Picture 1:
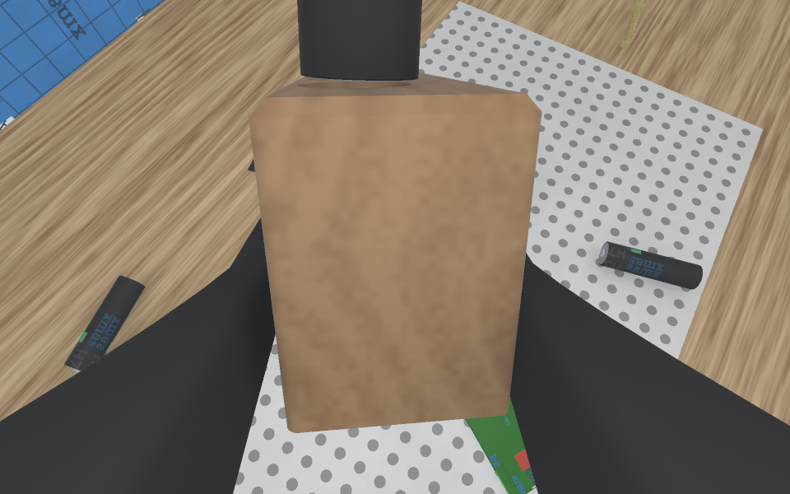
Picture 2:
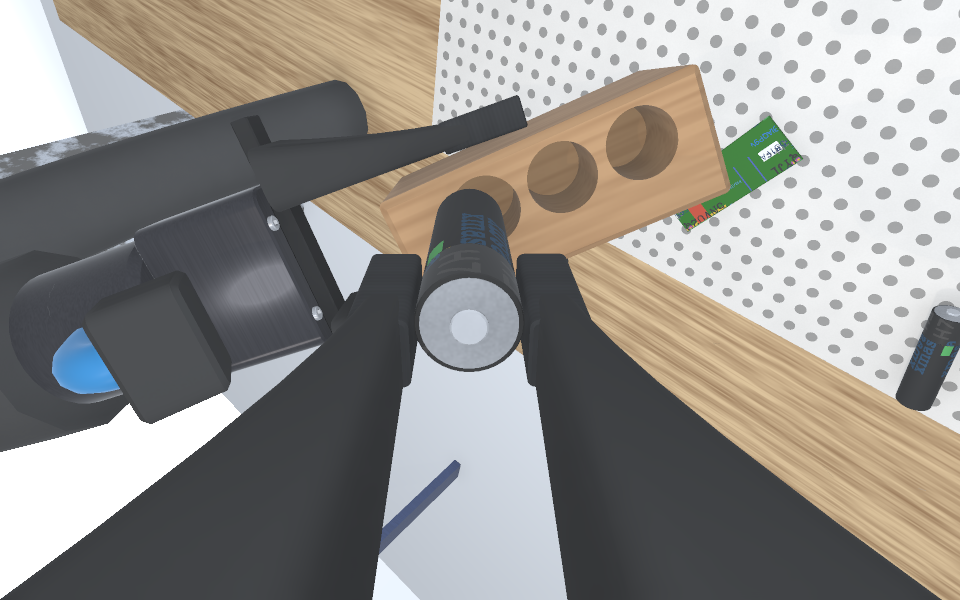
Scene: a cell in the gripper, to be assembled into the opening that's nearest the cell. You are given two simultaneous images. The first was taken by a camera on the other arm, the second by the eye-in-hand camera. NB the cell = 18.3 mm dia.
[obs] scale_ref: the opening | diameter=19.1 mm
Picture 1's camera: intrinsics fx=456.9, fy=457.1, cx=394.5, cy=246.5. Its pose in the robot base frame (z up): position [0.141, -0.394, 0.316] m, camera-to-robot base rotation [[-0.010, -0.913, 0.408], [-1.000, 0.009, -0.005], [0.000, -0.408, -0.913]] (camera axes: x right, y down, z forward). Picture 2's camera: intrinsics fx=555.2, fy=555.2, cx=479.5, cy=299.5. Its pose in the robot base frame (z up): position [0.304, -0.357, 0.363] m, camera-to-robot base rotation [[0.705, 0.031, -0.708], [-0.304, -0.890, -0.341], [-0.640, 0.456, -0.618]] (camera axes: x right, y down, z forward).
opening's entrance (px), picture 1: (354, 84)
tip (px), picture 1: (360, 78)
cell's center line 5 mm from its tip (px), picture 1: (360, 43)
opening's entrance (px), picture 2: (486, 210)
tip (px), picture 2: (469, 221)
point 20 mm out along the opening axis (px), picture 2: (488, 227)
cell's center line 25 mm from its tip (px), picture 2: (469, 250)
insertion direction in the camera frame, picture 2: [-0.02, -0.35, 0.94]
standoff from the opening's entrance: 1.2 mm
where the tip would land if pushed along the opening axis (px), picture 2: (469, 221)
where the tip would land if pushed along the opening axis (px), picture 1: (360, 86)
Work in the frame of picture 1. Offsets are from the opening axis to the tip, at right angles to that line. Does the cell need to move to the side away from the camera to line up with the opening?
Yes
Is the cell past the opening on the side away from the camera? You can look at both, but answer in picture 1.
No
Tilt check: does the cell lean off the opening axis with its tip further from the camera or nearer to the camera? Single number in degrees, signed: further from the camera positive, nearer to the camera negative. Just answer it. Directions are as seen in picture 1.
1
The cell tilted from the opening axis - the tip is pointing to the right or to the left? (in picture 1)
left
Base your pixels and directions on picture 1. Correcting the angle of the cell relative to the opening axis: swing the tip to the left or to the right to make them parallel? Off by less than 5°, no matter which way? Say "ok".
ok
